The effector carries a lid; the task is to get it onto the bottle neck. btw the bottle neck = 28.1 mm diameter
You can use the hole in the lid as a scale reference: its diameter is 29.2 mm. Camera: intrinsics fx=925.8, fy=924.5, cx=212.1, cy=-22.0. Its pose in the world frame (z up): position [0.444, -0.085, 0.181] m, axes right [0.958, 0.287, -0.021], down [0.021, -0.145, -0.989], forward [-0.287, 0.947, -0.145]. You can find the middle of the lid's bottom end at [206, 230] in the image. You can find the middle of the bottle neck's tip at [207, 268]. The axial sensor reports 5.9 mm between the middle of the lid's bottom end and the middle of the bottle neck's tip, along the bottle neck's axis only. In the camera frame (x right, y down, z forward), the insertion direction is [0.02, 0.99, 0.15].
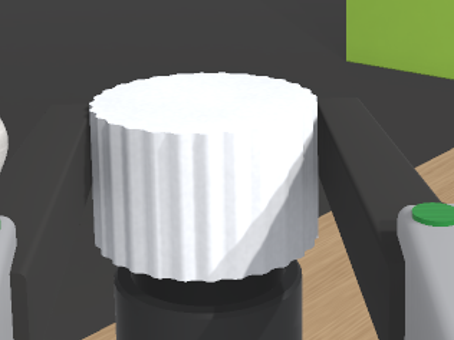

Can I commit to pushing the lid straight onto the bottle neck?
Yes. It's lined up and straight, so guide it straight on.
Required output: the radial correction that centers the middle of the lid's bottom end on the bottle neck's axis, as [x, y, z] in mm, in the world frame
[0.1, 0.0, 0.0]
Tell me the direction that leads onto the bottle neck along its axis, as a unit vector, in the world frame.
[0.00, 0.00, -1.00]
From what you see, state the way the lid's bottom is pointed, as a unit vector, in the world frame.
[0.00, -0.01, -1.00]
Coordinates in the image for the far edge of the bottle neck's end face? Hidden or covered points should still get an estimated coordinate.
[206, 230]
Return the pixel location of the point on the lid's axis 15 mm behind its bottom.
[204, 133]
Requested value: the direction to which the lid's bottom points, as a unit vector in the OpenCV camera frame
[0.02, 0.99, 0.14]
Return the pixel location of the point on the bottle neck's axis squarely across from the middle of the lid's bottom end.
[206, 230]
